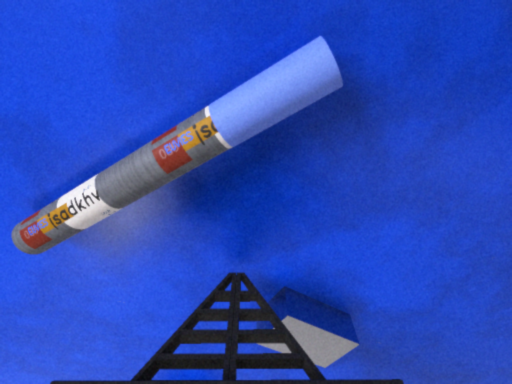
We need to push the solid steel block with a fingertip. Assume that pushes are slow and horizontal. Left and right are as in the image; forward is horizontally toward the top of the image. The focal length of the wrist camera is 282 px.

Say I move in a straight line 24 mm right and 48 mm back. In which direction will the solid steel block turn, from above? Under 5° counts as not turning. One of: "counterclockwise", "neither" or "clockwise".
counterclockwise
